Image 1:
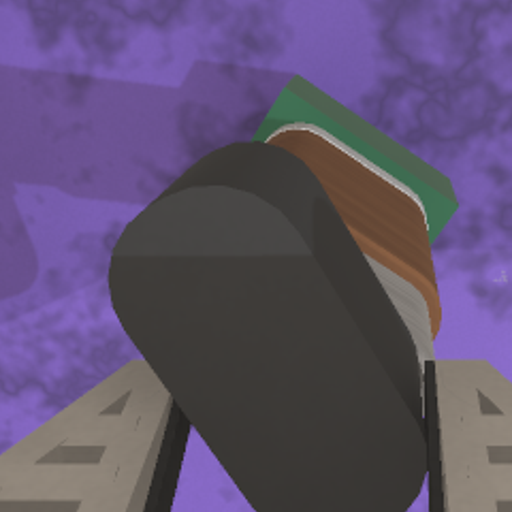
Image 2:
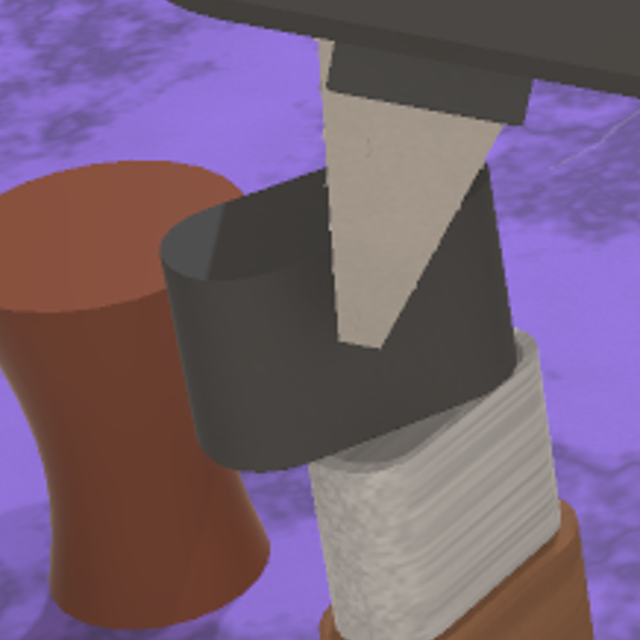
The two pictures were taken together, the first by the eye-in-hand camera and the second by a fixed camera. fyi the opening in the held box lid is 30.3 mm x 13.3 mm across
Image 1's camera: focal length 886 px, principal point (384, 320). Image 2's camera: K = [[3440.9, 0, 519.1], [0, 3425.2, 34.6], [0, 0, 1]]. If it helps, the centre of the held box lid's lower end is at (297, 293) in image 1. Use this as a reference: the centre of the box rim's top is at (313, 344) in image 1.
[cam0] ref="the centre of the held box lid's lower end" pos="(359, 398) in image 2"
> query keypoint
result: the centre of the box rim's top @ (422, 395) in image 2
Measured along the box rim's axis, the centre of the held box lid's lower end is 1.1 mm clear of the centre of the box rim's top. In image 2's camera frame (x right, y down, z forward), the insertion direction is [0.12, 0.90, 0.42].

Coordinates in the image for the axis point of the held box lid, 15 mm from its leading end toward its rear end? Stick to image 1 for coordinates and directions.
(282, 348)
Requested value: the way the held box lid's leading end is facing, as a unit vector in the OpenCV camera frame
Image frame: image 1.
[0.00, -0.35, 0.94]
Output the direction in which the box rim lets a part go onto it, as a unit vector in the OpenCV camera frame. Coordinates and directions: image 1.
[0.00, -0.36, 0.93]
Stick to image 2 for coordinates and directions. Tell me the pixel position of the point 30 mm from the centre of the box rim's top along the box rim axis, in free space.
(381, 128)
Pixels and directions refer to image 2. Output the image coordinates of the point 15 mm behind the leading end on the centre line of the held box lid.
(335, 266)
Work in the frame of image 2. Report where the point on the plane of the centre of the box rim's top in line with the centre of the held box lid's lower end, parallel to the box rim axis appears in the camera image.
(360, 407)
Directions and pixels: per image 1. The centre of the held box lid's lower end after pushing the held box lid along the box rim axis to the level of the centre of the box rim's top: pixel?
(298, 290)
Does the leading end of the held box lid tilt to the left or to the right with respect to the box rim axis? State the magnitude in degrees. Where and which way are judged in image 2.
1° right
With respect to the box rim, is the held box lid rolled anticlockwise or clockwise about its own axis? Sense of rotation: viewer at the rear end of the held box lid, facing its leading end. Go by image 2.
clockwise
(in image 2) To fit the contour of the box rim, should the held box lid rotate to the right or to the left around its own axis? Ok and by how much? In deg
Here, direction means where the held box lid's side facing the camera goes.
26° right
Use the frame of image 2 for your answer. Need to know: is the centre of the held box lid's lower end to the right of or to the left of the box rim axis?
left
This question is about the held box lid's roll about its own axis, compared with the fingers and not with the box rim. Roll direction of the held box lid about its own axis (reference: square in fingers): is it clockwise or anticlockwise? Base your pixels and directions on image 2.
anticlockwise
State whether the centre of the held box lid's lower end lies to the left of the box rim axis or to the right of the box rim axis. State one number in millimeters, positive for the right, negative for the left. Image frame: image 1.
-2.8
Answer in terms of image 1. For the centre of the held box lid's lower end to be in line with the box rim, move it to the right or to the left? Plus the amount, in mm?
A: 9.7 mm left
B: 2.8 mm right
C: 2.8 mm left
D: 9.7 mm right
B
